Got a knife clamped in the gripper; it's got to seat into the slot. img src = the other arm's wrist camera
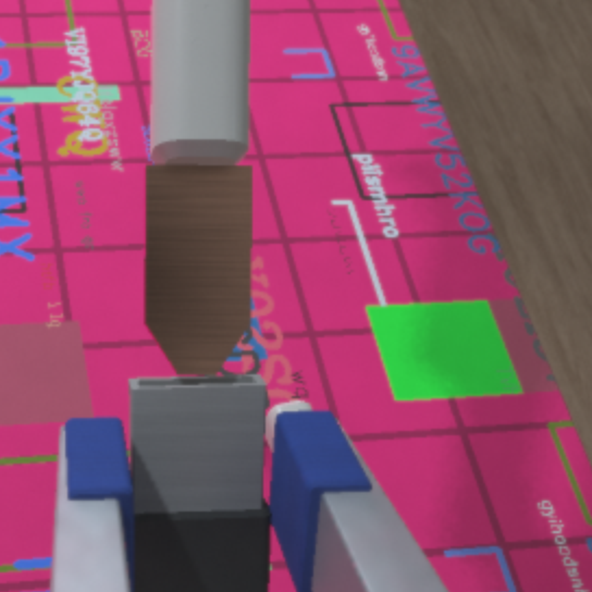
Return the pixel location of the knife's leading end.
(196,374)
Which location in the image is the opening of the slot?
(196,381)
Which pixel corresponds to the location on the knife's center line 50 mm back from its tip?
(199,56)
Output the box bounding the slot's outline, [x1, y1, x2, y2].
[137, 376, 257, 386]
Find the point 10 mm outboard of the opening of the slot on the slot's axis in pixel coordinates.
(197,318)
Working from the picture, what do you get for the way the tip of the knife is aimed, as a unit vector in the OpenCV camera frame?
[-0.01, 1.00, -0.03]
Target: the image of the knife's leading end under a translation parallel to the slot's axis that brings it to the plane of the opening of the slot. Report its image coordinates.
(196,381)
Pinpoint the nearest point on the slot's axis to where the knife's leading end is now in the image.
(196,375)
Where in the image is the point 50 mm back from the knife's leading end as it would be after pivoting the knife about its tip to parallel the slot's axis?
(200,30)
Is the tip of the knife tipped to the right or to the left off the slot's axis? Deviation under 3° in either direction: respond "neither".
neither
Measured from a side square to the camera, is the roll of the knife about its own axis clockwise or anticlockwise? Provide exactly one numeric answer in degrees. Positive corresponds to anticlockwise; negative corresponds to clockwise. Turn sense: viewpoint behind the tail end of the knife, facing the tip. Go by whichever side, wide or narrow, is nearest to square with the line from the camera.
8
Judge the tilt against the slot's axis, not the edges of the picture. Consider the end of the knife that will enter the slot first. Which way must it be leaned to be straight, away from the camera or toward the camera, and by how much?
Away from the camera, 20°
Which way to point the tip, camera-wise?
Away from the camera.
